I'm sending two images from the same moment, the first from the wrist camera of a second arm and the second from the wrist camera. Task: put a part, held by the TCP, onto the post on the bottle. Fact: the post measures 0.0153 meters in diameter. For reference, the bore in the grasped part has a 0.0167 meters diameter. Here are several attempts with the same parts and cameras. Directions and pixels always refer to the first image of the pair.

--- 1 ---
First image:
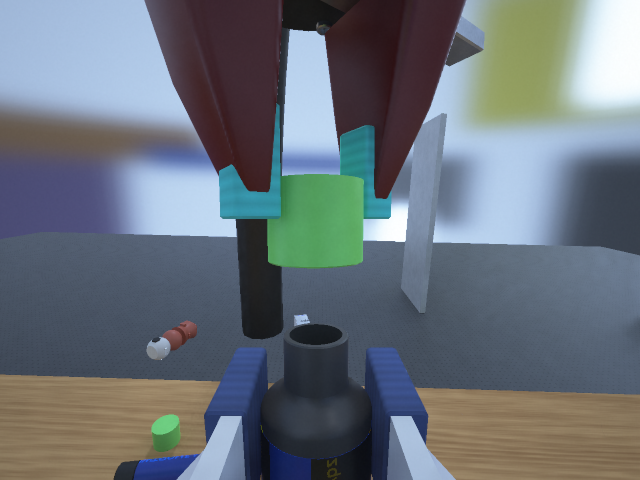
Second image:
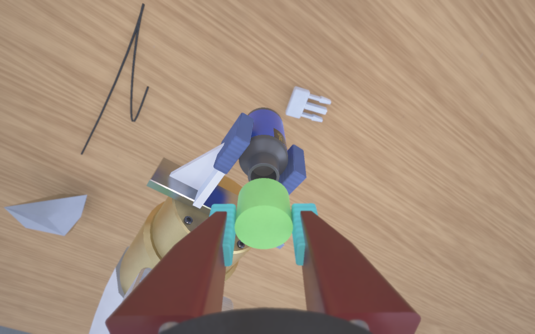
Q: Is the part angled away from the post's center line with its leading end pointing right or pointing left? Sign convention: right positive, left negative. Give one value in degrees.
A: 0

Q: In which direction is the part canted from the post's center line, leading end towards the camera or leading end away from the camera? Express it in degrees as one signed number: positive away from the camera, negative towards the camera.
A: 0

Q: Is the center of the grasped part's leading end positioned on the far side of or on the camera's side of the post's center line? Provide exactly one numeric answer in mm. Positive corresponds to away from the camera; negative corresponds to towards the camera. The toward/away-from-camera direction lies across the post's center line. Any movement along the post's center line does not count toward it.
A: 0
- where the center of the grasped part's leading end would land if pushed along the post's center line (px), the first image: [315, 333]
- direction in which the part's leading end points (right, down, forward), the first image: [0.00, 1.00, 0.08]
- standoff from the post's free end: 17 mm

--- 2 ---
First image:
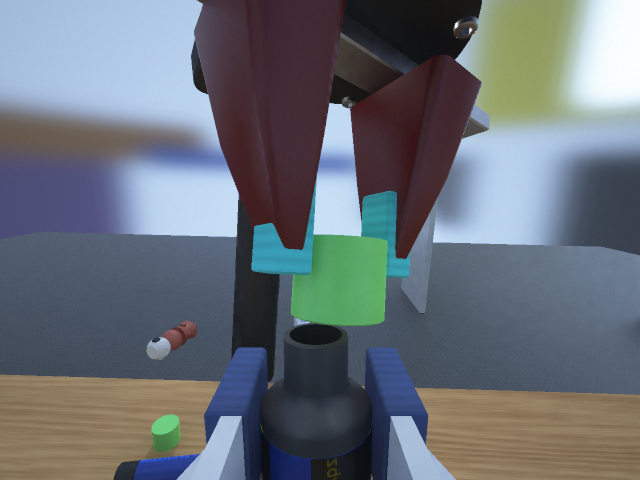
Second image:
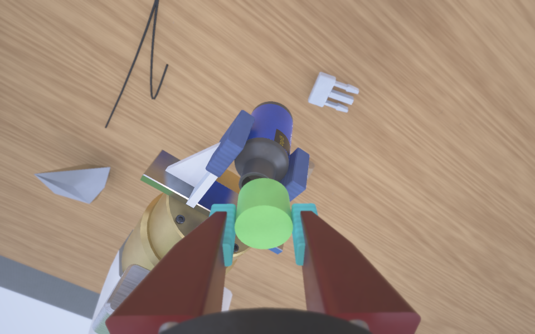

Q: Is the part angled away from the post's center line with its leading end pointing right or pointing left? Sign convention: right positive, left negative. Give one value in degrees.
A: -3

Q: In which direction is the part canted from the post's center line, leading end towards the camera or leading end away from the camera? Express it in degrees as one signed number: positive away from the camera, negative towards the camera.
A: -9
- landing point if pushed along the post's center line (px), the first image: [336, 333]
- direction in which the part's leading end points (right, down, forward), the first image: [-0.06, 1.00, -0.06]
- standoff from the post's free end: 4 mm
